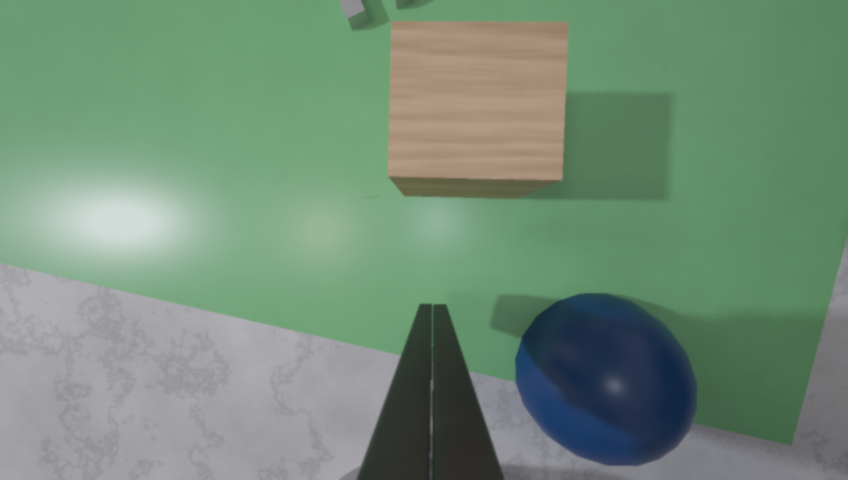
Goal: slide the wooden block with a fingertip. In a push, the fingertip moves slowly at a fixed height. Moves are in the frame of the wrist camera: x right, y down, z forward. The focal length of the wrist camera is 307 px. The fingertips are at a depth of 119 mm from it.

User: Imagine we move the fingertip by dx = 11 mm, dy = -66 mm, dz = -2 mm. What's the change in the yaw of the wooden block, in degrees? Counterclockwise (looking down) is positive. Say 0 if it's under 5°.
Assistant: 0
